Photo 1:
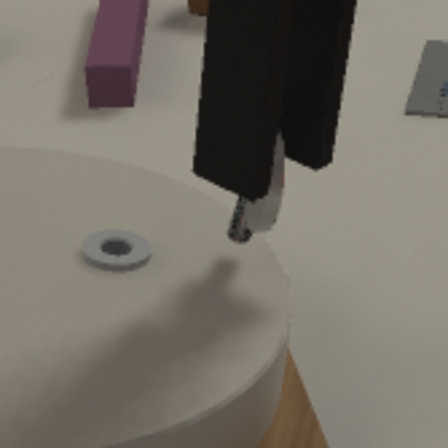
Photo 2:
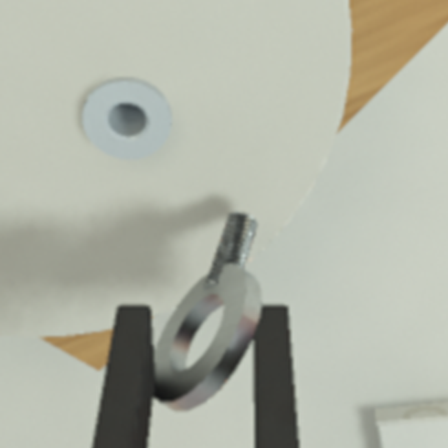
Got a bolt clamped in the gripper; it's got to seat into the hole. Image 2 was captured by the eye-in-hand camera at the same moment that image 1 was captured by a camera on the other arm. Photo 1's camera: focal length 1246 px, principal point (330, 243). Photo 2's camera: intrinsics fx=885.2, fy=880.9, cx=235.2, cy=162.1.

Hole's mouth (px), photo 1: (116, 246)
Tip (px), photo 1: (239, 233)
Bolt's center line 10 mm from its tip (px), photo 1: (249, 204)
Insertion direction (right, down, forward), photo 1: [-0.14, 0.86, 0.49]
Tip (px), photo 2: (243, 219)
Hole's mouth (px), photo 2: (126, 121)
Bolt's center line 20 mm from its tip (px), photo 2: (205, 332)
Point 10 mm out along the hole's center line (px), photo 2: (119, 154)
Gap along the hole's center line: 3.2 mm
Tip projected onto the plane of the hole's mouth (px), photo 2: (243, 208)
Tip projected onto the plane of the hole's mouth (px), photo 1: (237, 247)
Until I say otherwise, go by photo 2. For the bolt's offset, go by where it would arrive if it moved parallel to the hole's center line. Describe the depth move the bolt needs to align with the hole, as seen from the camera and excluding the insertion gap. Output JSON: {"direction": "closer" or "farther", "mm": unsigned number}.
{"direction": "closer", "mm": 13.8}
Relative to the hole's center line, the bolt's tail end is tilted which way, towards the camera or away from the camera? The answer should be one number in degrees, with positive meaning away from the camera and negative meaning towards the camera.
23
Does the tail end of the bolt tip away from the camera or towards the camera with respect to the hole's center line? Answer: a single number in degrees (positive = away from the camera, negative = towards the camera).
23
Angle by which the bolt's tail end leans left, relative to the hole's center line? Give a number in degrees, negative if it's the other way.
13
